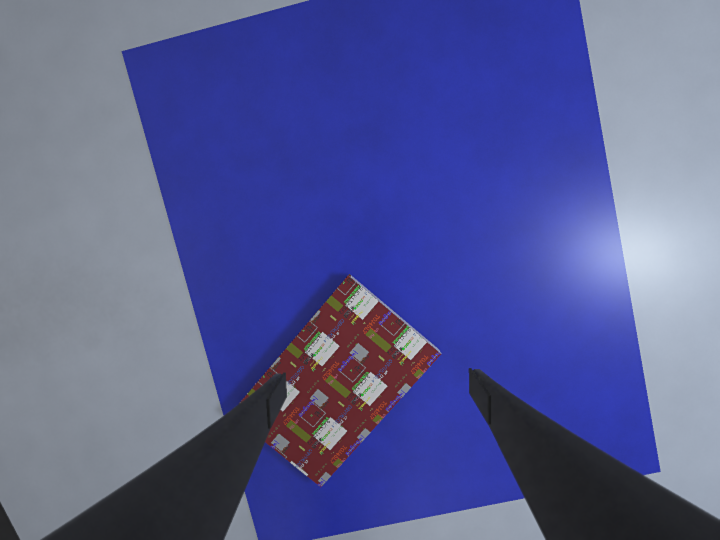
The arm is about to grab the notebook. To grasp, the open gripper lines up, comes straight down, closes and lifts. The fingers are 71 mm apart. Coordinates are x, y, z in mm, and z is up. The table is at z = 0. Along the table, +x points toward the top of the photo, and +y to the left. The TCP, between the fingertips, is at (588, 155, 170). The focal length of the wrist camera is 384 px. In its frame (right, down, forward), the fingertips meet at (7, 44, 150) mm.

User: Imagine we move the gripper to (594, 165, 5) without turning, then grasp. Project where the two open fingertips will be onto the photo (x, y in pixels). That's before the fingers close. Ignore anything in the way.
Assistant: (318, 297) and (405, 294)

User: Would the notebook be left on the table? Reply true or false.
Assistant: true
